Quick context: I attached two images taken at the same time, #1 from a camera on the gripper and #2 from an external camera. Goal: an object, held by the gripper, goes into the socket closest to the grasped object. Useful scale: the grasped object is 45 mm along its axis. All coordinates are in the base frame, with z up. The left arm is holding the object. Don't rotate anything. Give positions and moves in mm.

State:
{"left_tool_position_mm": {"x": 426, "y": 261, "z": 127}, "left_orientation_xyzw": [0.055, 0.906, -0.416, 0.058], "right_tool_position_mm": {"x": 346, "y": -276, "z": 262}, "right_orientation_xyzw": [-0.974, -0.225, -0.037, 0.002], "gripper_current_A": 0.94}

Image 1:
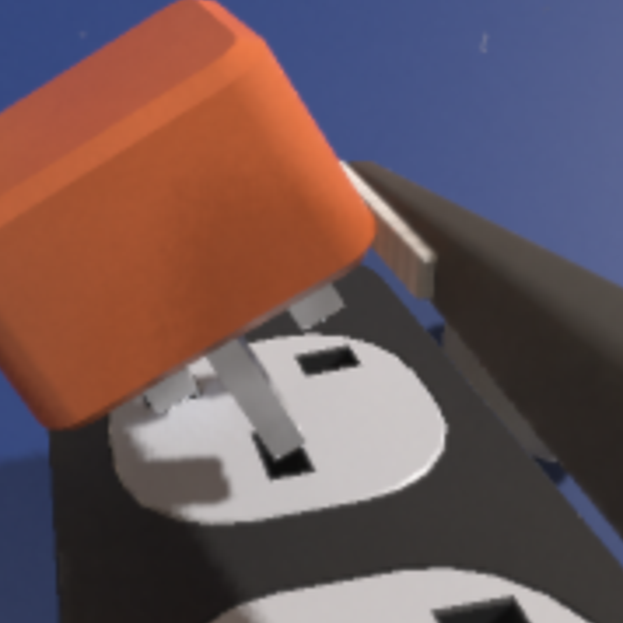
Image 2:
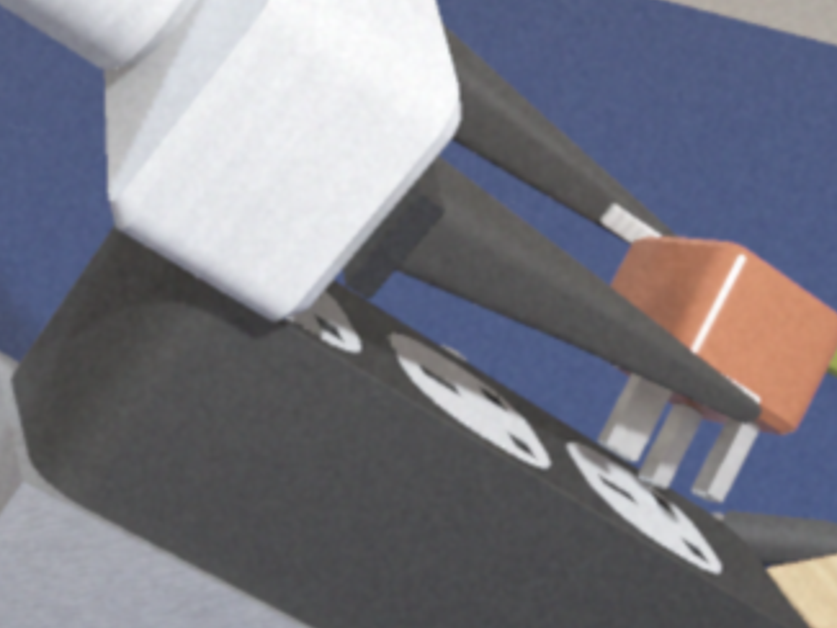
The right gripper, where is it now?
{"x": 346, "y": -276, "z": 262}
